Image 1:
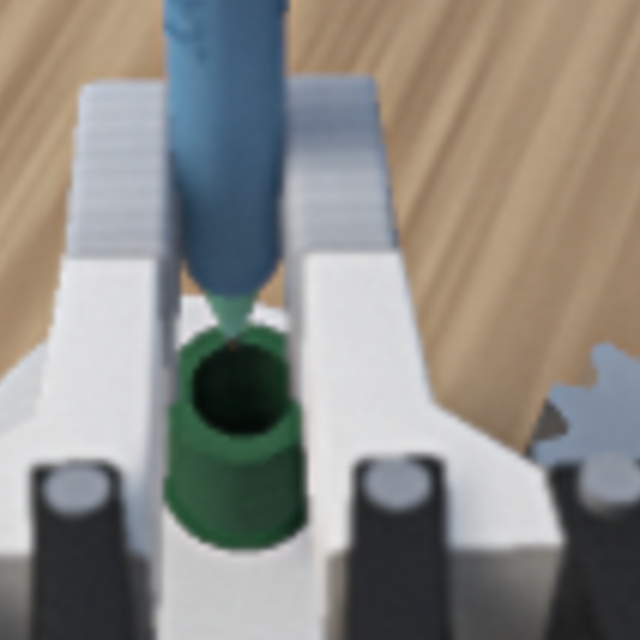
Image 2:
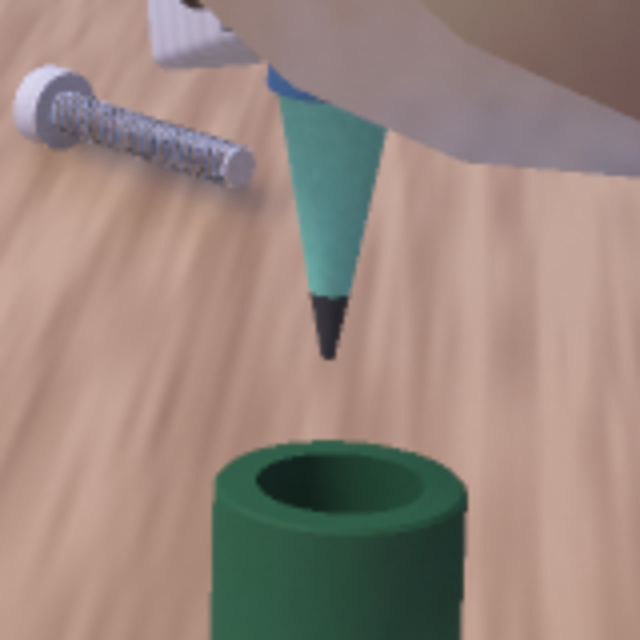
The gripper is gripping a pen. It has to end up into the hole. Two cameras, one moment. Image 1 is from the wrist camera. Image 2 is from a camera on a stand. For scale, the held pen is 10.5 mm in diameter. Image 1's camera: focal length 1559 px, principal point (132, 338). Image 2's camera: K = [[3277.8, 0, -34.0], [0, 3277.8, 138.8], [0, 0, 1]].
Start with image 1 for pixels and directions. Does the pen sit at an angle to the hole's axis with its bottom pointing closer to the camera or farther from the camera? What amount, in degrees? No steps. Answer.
0 degrees
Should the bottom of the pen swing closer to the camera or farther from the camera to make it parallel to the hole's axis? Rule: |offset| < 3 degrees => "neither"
neither
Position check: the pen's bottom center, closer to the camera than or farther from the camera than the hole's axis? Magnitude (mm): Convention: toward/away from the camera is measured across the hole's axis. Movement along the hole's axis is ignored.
Farther, 1.0 mm
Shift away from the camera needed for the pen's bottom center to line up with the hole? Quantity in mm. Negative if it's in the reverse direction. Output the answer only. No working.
-1.0
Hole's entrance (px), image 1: (241, 389)
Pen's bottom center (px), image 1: (233, 346)
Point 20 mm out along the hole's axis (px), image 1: (240, 313)
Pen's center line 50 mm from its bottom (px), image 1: (227, 95)
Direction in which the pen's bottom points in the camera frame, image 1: [0.07, 0.46, 0.89]
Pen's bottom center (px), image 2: (327, 357)
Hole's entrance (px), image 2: (340, 482)
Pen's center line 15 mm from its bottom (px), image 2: (333, 169)
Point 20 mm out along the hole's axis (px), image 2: (348, 235)
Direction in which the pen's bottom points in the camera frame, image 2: [0.00, 0.97, 0.26]
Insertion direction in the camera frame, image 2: [0.00, 0.97, 0.26]
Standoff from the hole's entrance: 10.0 mm
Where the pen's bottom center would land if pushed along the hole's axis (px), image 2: (324, 479)
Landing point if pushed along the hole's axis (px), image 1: (233, 382)
